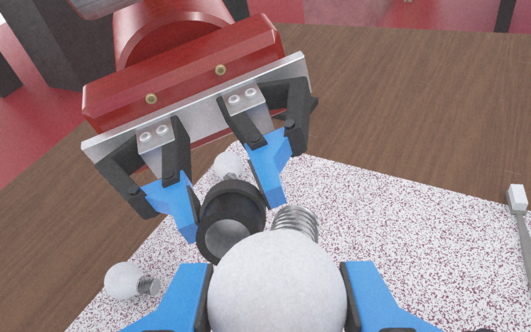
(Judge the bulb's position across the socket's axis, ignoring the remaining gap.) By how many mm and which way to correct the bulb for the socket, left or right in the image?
20.9 mm left
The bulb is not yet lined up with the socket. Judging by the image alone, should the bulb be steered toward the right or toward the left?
Toward the left
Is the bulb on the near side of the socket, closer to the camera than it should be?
Yes
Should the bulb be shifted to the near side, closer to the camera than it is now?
No
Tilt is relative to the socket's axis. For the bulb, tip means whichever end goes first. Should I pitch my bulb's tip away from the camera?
Yes.
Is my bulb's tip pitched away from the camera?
No.
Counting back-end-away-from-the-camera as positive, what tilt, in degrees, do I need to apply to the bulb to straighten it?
-5 degrees
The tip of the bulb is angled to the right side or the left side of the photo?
It is angled to the right side.
